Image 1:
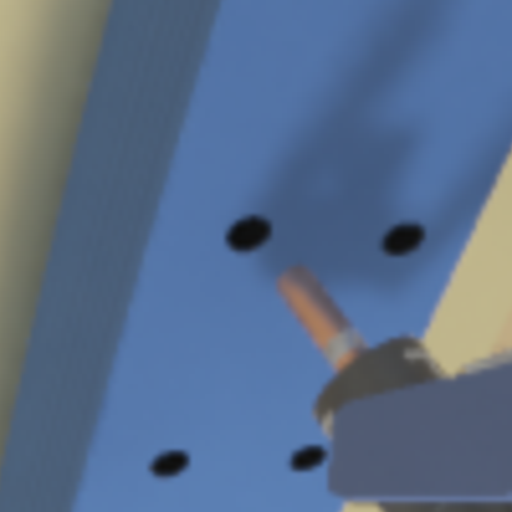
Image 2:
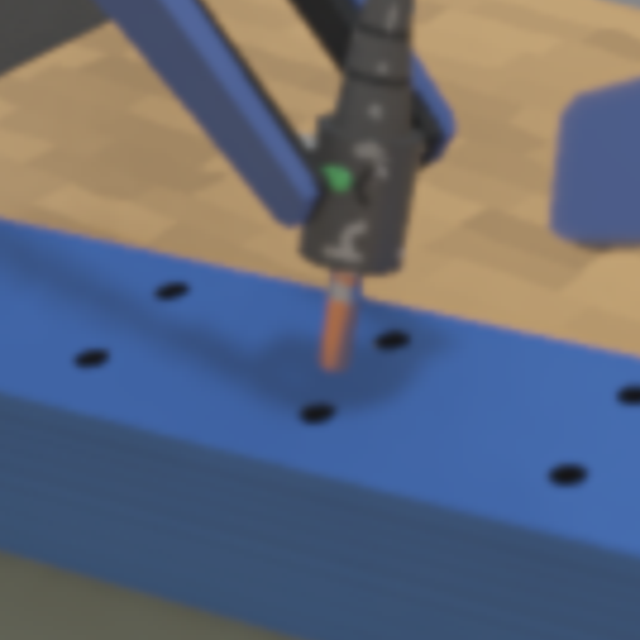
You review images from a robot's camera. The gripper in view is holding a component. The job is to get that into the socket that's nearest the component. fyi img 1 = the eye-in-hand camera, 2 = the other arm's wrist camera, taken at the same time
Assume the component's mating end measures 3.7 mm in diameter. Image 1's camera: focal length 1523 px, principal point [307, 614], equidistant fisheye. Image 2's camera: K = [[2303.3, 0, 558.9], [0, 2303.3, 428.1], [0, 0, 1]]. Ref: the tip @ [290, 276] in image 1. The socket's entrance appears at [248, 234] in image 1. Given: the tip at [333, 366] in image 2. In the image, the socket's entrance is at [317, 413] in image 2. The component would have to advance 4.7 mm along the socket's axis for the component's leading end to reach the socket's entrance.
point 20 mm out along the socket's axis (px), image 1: [318, 389]
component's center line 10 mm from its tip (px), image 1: [351, 358]
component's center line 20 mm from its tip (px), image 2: [360, 191]
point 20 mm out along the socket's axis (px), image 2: [291, 256]
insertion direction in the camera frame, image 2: [0.08, 0.82, 0.57]
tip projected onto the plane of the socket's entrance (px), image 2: [339, 401]
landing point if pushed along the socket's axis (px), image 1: [274, 243]
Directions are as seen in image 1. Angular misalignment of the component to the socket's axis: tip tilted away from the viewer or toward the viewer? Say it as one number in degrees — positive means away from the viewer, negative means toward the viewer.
-16
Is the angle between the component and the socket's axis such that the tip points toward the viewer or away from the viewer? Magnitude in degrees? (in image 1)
16 degrees toward
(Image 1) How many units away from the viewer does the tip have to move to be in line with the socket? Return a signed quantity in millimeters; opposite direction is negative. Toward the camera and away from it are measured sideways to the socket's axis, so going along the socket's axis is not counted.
-2.5
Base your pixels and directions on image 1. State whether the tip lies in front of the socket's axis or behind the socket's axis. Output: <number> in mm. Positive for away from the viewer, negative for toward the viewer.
2.5
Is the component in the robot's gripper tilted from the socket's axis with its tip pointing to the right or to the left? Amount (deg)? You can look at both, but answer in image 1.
11 degrees left
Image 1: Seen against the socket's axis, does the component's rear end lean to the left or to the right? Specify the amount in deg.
11 degrees right
